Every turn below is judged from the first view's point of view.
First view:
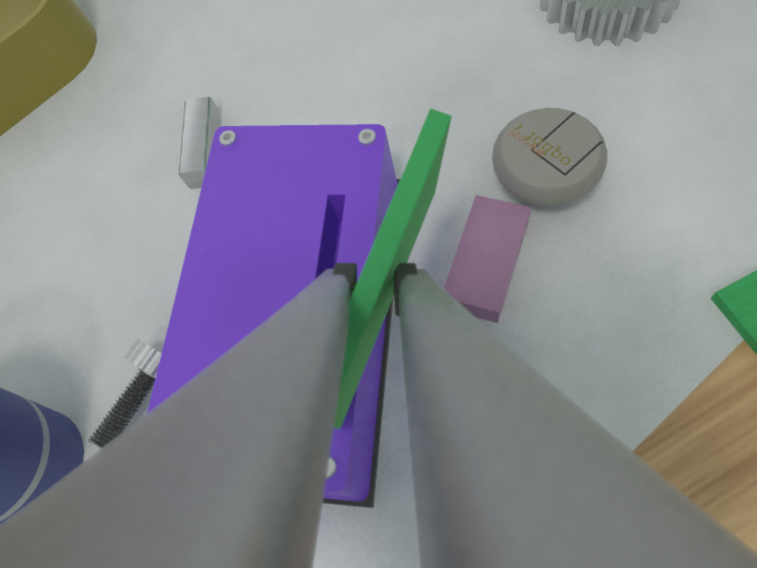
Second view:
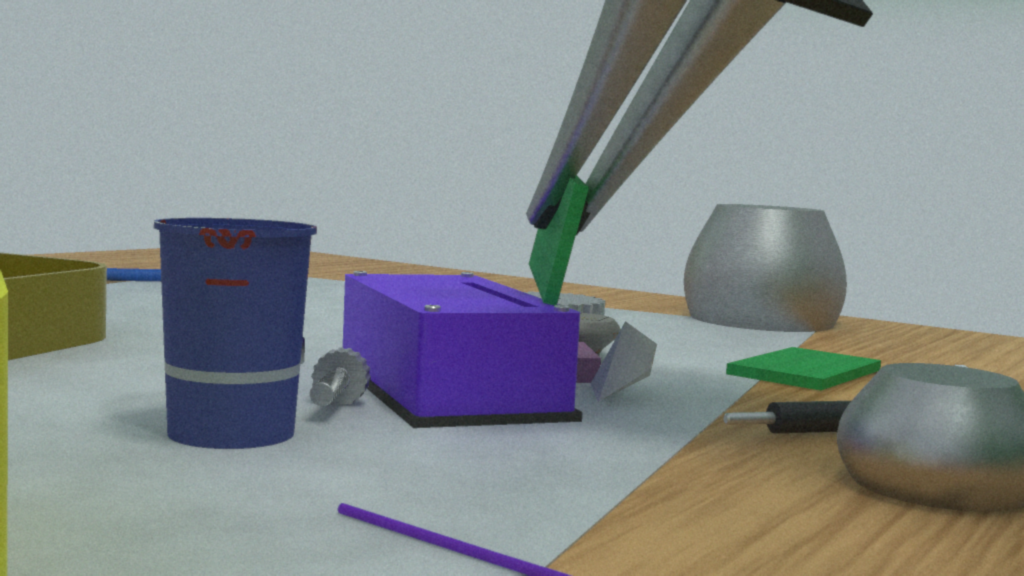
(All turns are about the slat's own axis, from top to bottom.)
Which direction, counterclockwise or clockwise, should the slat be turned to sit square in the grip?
counterclockwise
